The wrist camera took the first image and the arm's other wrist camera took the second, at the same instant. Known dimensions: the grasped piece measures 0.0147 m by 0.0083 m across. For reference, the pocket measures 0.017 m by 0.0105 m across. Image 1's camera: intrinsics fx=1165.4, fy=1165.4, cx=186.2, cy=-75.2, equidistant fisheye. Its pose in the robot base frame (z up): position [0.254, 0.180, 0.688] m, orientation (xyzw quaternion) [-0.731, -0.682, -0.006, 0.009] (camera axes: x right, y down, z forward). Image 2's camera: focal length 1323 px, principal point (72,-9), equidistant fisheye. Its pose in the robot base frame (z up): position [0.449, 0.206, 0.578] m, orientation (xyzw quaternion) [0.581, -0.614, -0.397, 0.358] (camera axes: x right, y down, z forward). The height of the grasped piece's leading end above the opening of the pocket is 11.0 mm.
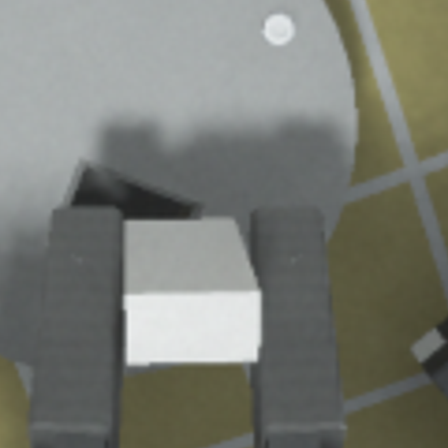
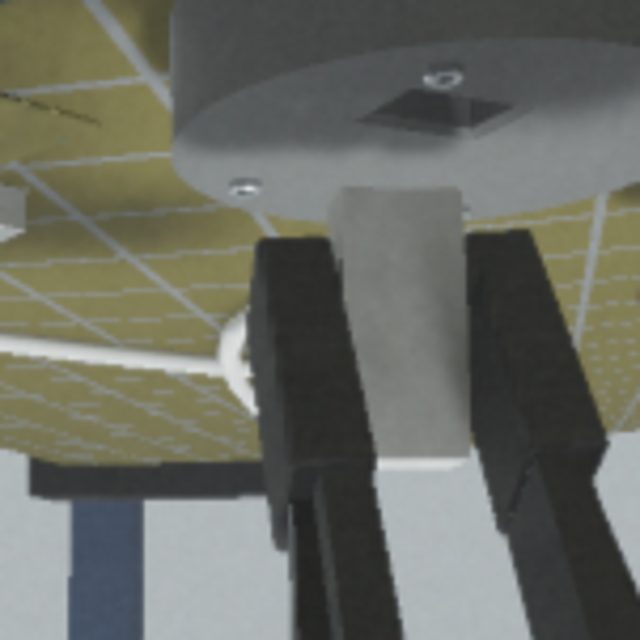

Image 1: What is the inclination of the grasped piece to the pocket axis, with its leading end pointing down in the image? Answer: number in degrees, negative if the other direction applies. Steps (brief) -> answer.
Leading end at (179,248)
30 mm back along its center line: (192,322)
If it were straight, that would be at (184,319)
The difference has a component of 3.0 px down in the image
At about 8.31 px/mm, that's 3.0 / 8.31 = 0.4 mm
Its rear end leans asin(0.4 / 30) = 1° that way, so its leading end points up in the image
Answer: -1
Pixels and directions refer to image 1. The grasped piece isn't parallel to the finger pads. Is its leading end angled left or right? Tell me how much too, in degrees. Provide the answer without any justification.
3° left
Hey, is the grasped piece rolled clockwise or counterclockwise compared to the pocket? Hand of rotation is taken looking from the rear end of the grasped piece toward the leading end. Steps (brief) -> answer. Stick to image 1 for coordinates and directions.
Across its leading end, its midline runs from (125,248) to (233,247)
Matched to the pocket, that would run from (129,229) to (229,266)
So it's rolled about 22° counterclockwise
Answer: Counterclockwise
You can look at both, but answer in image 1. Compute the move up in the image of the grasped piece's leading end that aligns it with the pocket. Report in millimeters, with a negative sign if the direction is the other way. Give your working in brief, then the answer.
Leading end at (179,248), pocket at (126,220)
Gap along the axis ≈ 11.0 mm
Pushed straight in, it lands at (178,228)
Its miss has a component of 7.5 px down in the image
Scale that way ≈ 6.58 px/mm
Offset = 7.5 / 6.58 = 1.1 mm
Answer: 1.1
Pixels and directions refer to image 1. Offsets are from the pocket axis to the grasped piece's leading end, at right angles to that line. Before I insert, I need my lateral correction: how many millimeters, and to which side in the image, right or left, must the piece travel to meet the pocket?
7.6 mm, left
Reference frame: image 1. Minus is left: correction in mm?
-7.6 mm
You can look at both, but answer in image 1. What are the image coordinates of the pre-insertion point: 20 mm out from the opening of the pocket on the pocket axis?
(121,258)
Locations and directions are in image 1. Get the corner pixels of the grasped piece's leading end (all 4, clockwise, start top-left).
(125,219), (233,218), (233,275), (126,277)
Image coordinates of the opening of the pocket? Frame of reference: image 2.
(445,116)
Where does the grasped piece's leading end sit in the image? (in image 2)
(394,198)
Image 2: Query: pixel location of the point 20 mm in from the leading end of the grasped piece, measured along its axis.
(398,362)
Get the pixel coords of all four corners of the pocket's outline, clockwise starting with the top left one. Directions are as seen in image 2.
(366,120), (415,92), (523,111), (473,137)
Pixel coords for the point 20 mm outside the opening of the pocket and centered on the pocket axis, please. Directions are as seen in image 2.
(457,272)
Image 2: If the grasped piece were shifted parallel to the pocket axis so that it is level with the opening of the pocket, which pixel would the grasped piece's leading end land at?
(388,112)
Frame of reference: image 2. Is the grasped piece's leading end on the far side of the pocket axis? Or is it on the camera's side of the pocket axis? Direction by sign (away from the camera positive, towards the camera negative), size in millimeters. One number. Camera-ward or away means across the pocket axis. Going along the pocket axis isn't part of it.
-3.1
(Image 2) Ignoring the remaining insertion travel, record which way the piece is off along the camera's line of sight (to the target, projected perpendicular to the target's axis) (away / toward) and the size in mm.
Toward, 3.1 mm
